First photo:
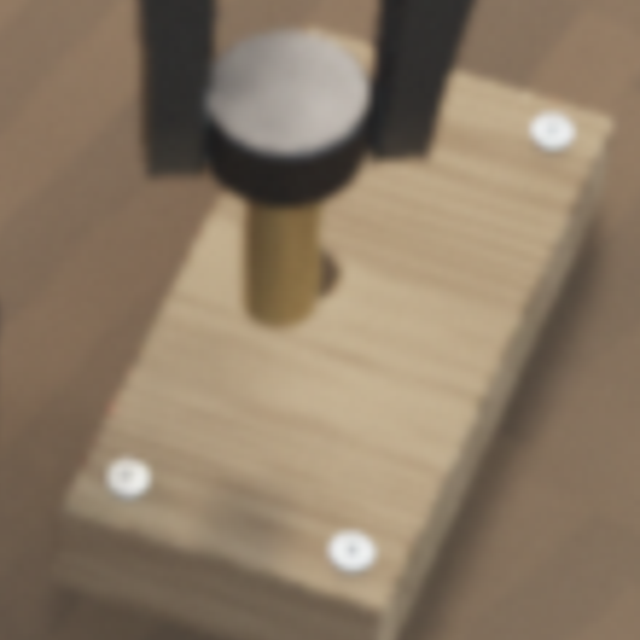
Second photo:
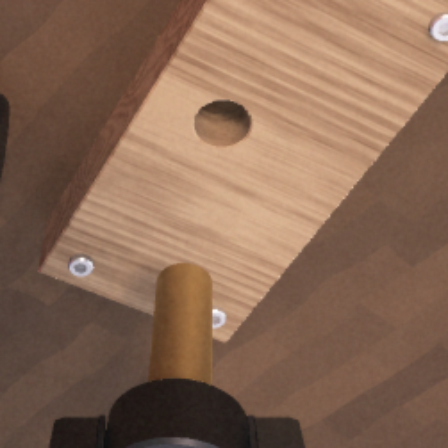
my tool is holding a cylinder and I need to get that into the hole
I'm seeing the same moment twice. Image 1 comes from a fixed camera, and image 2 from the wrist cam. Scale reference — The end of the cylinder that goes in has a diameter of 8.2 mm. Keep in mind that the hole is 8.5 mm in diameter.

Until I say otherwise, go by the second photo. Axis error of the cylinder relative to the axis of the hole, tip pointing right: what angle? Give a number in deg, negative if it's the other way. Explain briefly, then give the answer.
Tip at [184, 283]
20 mm back along its center line: [179, 396]
If it were straight, that would be at [186, 397]
The difference has a component of 7.0 px left
At about 7.96 px/mm, that's 7.0 / 7.96 = 0.9 mm
Its tail end leans asin(0.9 / 20) = 3° that way, so its tip points right
Final answer: +3
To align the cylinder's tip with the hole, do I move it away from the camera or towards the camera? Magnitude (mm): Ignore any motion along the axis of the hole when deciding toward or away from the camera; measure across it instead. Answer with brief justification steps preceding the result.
The second photo: tip at [184, 283], hole at [222, 124]
The first photo: tip at [279, 299], hole at [300, 272]
Let g be the gap along the axis, d the offset away from the second photo's camera, and s the offset to the right in the second photo
s ≈ -6.7 mm
In the second photo it looks 22.5 mm out along the axis: 0.56 g + 0.83 d + 0.04 s = 22.5
In the first photo it looks -3.1 mm out along the axis: 0.65 g - 0.73 d + 0.21 s = -3.1
Solving: g = 16.0 mm, d = 16.6 mm
Final answer: towards, 16.6 mm
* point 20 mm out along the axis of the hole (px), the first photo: [313, 150]
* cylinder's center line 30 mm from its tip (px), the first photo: [285, 109]
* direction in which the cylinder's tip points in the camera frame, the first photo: [0.07, 0.58, 0.81]
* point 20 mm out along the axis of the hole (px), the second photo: [229, 210]
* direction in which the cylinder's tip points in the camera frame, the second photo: [0.04, -0.53, 0.85]
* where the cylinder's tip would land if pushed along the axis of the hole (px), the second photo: [183, 212]
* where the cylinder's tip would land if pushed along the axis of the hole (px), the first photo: [269, 395]
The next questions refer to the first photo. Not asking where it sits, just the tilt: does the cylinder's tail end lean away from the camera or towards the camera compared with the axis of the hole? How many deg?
0 deg
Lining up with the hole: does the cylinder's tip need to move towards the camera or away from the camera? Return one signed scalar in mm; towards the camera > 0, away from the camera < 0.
-17.9
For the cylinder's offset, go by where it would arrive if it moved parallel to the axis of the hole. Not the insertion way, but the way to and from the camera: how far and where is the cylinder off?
17.9 mm too close to the camera
